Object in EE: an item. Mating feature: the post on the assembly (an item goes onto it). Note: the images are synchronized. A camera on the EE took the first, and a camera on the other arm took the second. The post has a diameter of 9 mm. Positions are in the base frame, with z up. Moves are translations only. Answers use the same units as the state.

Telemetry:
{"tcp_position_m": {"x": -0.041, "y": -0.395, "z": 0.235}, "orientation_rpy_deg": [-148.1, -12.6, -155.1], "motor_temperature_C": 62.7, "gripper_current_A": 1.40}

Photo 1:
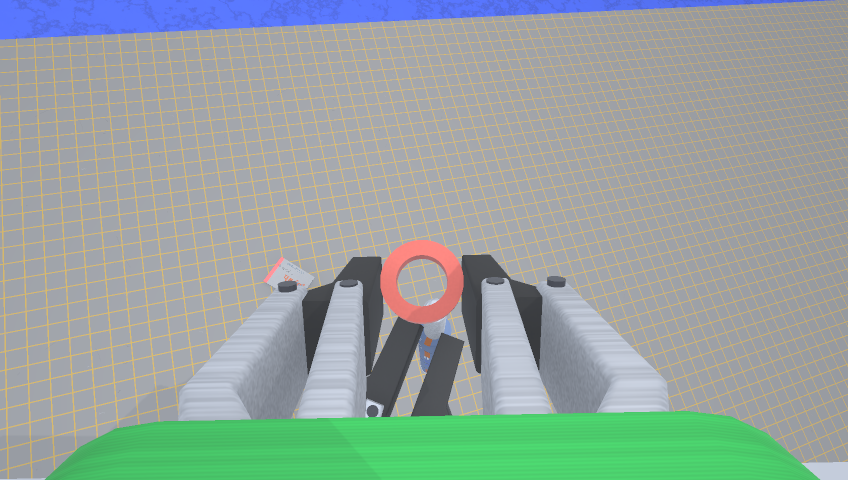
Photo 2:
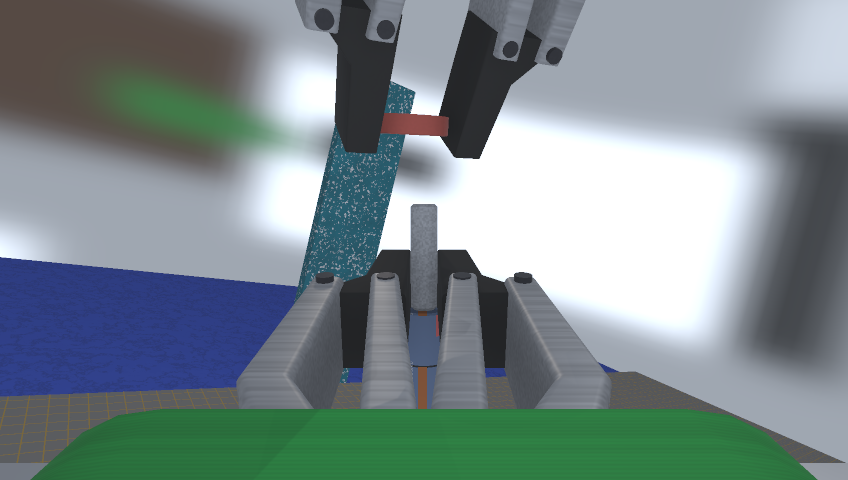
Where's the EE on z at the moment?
0.235 m
